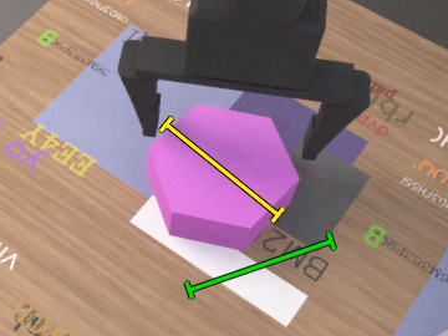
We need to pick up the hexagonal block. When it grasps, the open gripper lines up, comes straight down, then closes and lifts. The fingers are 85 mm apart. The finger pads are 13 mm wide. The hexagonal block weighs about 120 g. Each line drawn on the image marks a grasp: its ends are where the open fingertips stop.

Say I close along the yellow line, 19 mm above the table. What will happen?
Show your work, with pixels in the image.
Open fingertips: [166, 124] and [277, 214]
Way in: clear.
The fingers overlap it by 8 mm from their tips.
Width at the pads: 73 mm
Once gripped, the pads press on it head-on.
Weight: about 120 g
Center of mass: [220, 176], 1 mm horizontally from the middle of where it's gripped
The pads can hold that.
Answer: It's held firmly, and lifts cleanly.
